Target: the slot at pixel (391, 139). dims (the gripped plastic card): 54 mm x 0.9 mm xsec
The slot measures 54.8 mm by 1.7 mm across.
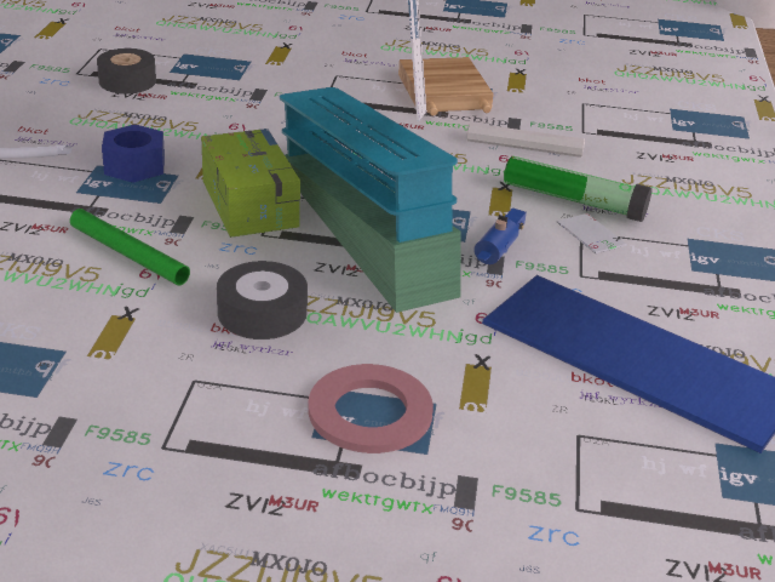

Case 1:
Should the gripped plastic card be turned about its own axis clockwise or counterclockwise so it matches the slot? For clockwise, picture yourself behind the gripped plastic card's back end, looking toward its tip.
counterclockwise
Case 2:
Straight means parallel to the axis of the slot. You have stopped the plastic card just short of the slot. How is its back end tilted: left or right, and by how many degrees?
Left, 4°
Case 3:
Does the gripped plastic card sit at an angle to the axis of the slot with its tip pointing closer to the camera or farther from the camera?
closer
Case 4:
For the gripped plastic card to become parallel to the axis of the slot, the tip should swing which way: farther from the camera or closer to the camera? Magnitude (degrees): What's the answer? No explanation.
13 degrees farther
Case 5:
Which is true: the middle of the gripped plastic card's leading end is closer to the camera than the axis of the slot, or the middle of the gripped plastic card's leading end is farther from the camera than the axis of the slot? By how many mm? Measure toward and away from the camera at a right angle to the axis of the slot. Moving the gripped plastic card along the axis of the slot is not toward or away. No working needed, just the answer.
4 mm farther
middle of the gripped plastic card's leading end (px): x=422, y=116
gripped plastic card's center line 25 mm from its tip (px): x=418, y=62
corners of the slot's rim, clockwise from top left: x=366, y=125, x=369, y=125, x=419, y=155, x=415, y=156
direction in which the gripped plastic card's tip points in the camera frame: [0.08, 0.97, 0.23]
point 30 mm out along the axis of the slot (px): x=390, y=77
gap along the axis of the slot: 10 mm
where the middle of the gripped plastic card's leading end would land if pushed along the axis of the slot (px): x=422, y=136
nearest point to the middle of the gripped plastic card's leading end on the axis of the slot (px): x=391, y=119
